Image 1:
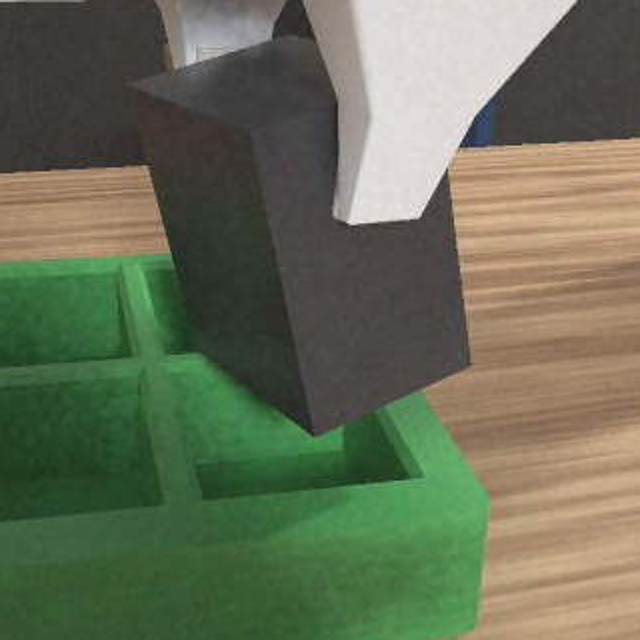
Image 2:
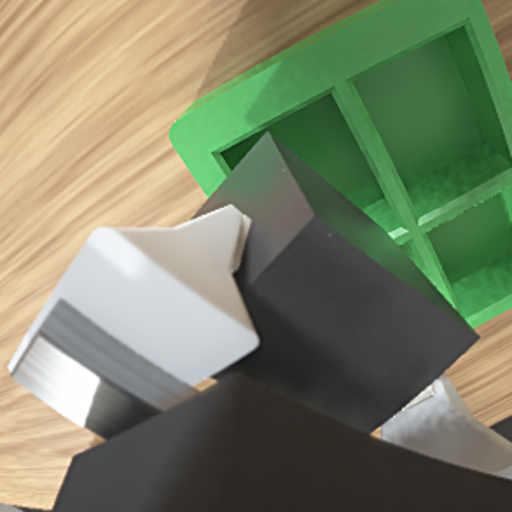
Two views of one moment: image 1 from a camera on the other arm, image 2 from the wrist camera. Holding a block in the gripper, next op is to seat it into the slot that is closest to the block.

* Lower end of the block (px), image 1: (327, 358)
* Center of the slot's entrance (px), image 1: (282, 415)
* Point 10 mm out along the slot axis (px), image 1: (282, 375)
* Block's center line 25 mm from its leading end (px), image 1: (306, 252)
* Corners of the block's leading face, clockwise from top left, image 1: (196, 350), (337, 293), (471, 366), (314, 438)
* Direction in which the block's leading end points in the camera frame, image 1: [0.15, 0.82, 0.55]
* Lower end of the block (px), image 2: (291, 227)
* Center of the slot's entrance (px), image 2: (315, 195)
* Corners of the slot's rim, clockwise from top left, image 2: (218, 154), (331, 93), (402, 229), (302, 277)
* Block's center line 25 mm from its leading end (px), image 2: (307, 266)
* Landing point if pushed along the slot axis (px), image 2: (290, 207)
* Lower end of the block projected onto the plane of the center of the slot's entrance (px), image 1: (326, 411)
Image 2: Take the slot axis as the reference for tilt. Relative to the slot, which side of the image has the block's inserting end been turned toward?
Left
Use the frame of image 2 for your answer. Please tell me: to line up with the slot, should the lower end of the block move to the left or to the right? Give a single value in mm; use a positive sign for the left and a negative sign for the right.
-9
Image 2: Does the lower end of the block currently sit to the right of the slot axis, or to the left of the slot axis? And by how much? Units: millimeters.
9 mm left
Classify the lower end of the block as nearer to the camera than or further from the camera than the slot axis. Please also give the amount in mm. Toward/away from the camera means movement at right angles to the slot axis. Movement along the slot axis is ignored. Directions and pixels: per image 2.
4 mm further
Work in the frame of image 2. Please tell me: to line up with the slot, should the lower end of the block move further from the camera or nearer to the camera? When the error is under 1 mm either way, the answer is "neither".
Nearer
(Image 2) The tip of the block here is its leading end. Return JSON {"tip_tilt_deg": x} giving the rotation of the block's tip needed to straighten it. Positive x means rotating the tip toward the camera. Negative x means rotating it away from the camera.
{"tip_tilt_deg": 4}
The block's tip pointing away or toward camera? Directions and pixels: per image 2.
away
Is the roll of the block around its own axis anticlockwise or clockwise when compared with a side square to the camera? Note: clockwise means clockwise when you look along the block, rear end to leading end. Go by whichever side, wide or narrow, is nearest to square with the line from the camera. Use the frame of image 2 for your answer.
Anticlockwise
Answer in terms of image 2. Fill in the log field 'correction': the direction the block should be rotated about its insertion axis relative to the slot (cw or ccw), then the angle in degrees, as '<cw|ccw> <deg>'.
cw 18
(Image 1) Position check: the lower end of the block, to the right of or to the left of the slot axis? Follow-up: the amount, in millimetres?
10 mm right
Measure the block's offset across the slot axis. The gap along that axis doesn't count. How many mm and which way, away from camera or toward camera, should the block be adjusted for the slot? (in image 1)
2 mm toward the camera.
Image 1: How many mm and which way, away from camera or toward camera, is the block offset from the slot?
2 mm away from the camera.
